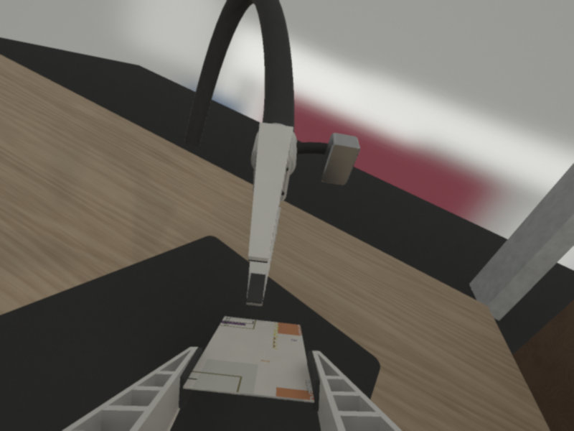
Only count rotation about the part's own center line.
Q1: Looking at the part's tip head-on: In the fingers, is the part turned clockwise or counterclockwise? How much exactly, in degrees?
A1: Counterclockwise, 4°

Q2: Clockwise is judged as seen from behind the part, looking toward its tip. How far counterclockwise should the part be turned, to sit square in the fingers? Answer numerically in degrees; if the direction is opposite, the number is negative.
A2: 4
